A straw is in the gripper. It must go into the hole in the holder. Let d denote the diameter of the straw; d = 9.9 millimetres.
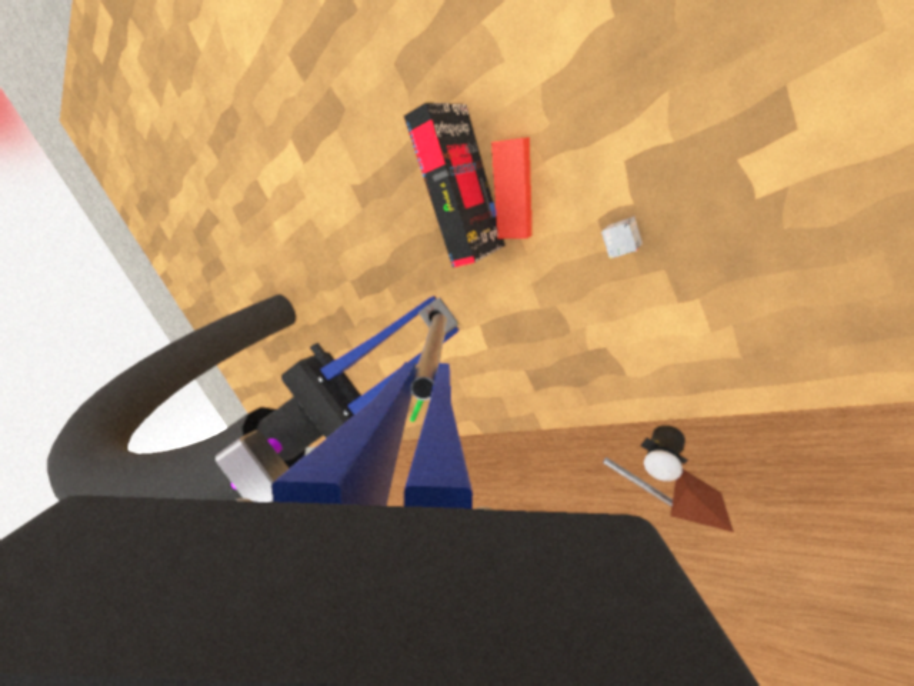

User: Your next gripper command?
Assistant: Swing the straw's tail end 3° right and 15° toward the top of the picture, pivoting on its tip. Move the straw 3.3 mm left and 4.6 mm toward the top of the picture. Then push it straight in.
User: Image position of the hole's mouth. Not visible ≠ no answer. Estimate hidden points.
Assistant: (435, 316)
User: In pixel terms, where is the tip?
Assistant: (439, 320)
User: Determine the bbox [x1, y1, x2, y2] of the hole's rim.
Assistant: [428, 309, 442, 323]
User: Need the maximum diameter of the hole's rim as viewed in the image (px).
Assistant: 14
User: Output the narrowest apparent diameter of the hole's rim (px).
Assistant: 14
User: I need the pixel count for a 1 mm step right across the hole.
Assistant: 1.3
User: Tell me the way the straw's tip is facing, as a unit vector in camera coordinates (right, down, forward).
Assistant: [0.01, -0.27, 0.96]
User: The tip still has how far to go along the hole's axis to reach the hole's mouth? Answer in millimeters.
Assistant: Unclear when looking along the axis: about 20 to 51 mm. A side view would settle it.
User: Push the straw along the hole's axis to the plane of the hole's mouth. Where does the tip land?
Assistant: (439, 322)
